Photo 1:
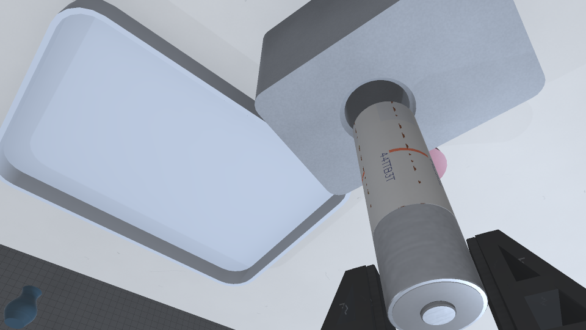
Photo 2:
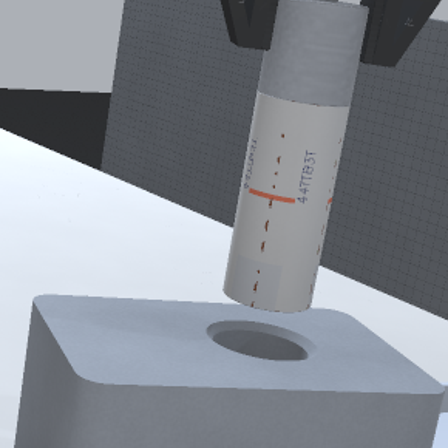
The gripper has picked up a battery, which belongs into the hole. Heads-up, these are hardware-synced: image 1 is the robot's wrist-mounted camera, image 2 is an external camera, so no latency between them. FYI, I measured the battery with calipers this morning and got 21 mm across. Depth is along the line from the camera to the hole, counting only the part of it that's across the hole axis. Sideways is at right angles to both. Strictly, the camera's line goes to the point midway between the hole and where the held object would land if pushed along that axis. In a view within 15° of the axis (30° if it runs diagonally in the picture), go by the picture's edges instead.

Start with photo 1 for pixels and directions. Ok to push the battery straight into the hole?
Yes. It's lined up and straight, so slide it straight in.
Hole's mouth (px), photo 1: (377, 112)
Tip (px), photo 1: (384, 128)
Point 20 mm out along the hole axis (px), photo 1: (387, 144)
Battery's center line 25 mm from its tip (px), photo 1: (398, 175)
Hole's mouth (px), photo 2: (261, 339)
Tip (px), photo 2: (266, 298)
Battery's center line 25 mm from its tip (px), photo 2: (285, 196)
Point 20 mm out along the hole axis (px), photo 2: (276, 260)
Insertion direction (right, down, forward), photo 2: [-0.13, 0.96, 0.26]
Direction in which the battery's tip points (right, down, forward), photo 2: [-0.13, 0.96, 0.26]
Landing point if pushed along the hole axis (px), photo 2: (259, 339)
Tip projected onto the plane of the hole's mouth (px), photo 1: (379, 112)
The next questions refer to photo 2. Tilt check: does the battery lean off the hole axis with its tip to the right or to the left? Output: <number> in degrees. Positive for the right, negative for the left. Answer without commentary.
0
